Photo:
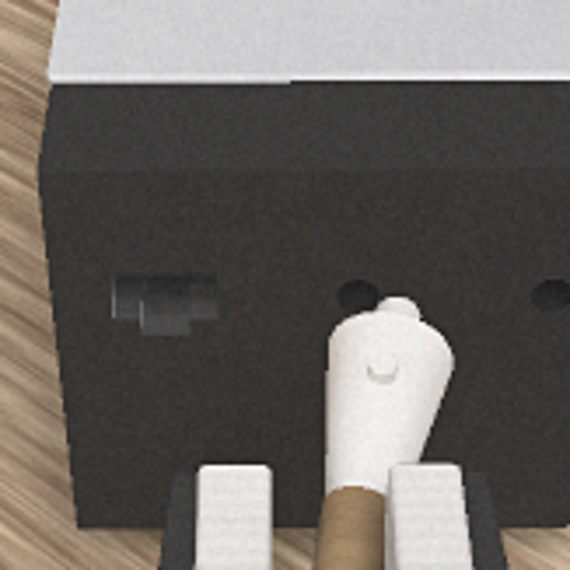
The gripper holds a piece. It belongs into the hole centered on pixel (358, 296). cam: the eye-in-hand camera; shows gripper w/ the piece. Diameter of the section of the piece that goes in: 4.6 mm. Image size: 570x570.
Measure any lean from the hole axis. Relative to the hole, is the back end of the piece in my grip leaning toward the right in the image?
No
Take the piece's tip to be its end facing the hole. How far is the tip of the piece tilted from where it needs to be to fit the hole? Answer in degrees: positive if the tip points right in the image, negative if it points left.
+12°
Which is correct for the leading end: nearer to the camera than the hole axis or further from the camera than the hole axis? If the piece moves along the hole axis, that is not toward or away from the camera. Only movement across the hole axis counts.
Nearer
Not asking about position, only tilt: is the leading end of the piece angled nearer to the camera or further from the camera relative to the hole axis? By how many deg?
1° nearer
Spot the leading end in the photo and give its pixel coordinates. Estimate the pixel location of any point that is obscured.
(398, 310)
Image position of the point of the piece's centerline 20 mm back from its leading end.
(369, 464)
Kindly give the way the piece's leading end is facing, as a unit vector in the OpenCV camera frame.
[0.20, -0.64, 0.74]
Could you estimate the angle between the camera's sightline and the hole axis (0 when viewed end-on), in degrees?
44
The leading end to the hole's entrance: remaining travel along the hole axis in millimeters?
17.1 mm
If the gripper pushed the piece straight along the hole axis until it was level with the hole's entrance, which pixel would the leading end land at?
(388, 202)
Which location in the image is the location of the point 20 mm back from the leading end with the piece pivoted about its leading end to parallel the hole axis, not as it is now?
(413, 461)
